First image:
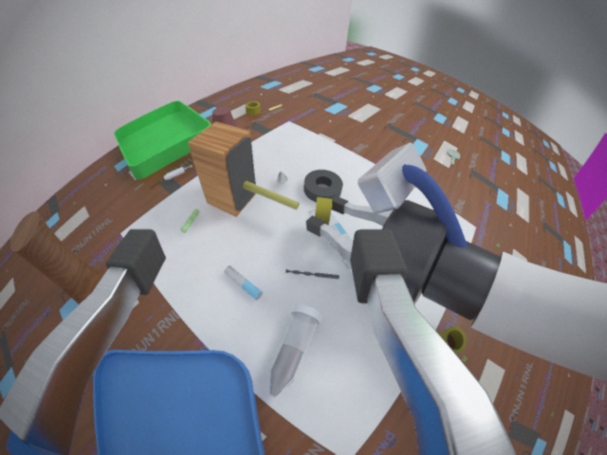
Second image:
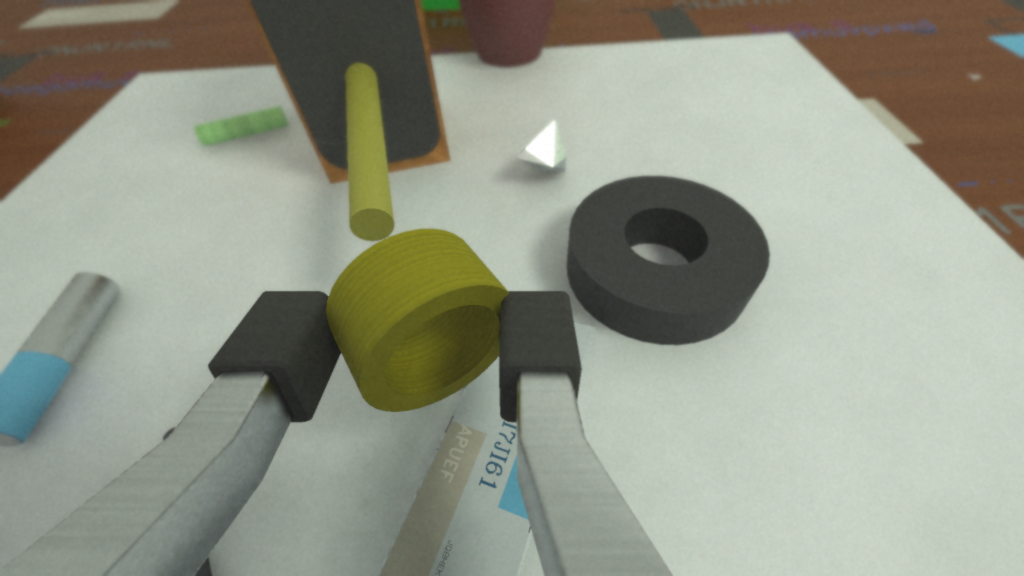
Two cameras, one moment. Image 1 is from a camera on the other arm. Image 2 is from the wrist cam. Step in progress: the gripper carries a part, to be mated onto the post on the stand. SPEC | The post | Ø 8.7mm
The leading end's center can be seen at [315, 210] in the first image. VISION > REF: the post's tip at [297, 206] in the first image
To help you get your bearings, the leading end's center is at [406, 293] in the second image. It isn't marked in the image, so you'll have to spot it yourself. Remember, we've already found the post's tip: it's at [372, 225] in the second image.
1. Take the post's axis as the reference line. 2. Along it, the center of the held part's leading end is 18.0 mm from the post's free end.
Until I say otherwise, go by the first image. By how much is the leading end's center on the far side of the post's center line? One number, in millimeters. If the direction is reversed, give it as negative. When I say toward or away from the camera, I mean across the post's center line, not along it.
+4
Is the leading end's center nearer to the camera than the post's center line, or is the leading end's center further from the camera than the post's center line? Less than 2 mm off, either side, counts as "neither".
Further
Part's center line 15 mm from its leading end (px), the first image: [329, 212]
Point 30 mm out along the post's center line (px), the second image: [381, 350]
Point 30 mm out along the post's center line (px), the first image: [324, 217]
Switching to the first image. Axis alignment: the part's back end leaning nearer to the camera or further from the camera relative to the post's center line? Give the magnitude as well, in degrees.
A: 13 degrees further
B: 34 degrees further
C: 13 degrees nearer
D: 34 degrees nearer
A
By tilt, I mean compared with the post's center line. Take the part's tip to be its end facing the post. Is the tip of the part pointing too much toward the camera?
Yes
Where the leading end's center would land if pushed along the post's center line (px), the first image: [299, 204]
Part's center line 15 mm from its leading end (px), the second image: [445, 352]
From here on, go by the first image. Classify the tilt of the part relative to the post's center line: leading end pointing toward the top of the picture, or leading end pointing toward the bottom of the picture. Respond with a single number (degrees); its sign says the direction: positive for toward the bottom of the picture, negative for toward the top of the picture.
+15
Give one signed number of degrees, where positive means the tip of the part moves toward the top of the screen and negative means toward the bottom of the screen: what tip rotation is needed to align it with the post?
15
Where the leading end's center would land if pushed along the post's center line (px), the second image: [398, 227]
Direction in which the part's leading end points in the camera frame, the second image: [-0.56, -0.63, 0.54]
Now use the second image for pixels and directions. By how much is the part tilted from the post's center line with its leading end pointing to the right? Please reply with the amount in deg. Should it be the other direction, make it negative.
-19
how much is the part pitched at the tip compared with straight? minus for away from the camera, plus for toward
-4°
